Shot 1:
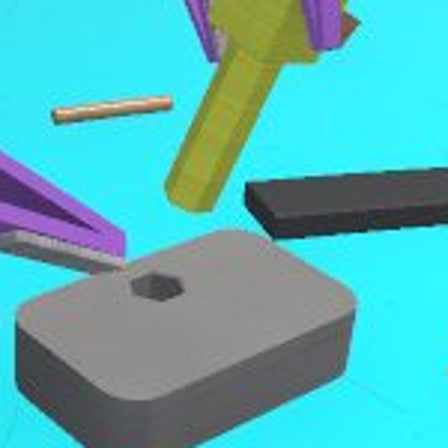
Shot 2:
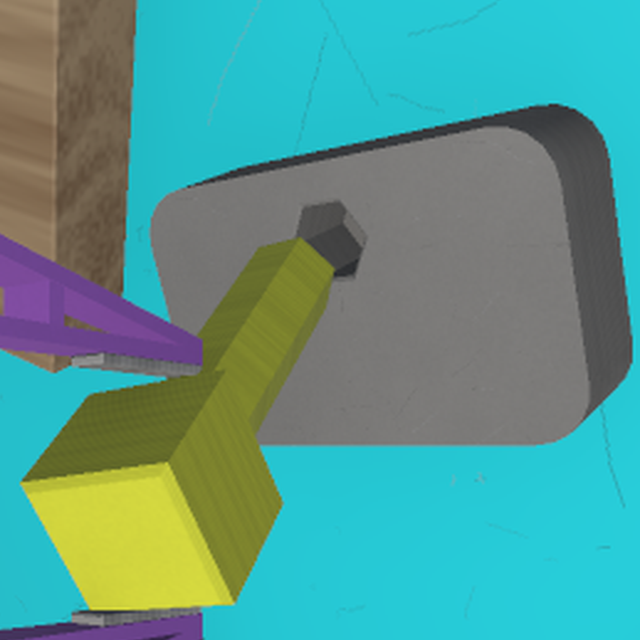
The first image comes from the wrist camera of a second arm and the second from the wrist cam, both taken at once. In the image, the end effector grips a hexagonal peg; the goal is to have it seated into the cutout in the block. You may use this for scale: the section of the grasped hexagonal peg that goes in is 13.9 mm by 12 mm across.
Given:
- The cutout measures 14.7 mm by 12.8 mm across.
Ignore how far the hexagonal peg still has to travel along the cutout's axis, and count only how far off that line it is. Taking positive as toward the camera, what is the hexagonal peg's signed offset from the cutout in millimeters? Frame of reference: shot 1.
-4.9 mm
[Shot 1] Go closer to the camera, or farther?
Closer.
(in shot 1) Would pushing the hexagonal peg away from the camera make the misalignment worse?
Yes
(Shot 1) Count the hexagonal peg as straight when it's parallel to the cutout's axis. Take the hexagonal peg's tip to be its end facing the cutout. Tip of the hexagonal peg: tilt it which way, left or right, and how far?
18° to the right
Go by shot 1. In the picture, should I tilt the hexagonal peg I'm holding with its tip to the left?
No
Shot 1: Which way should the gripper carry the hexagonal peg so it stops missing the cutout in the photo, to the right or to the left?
It should carry it to the left.
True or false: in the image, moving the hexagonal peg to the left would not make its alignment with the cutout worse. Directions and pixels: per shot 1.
True
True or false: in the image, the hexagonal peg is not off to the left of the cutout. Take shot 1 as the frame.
True
